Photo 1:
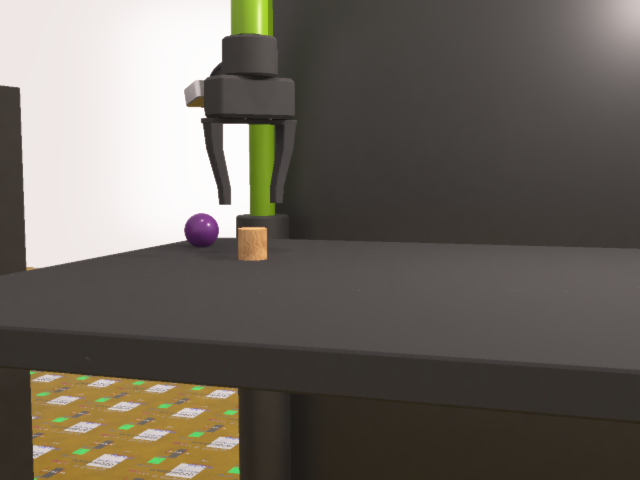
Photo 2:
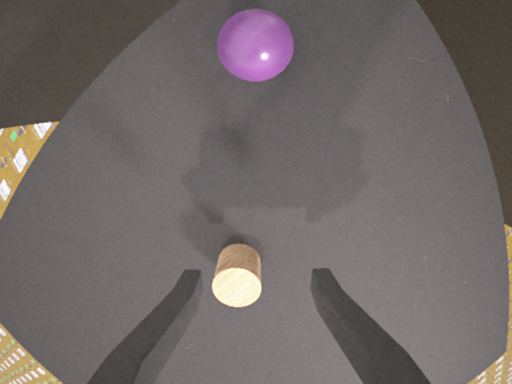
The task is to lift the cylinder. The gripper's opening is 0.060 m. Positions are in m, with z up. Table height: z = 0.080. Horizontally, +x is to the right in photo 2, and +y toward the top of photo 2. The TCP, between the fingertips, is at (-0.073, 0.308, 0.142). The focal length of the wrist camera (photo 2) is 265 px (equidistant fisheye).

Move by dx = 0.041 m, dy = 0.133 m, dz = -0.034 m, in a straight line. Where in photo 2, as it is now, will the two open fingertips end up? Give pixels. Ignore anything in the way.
(276, 37) and (373, 46)

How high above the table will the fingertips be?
0.029 m

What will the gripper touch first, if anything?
The ball

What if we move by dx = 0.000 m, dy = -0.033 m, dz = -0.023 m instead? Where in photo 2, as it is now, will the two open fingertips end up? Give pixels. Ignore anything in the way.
(212, 300) and (300, 299)

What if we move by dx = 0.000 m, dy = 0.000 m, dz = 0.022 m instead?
(194, 305) and (319, 304)

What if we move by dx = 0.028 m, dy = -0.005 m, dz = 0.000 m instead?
(253, 288) and (356, 282)

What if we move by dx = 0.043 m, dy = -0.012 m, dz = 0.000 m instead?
(279, 297) and (376, 290)
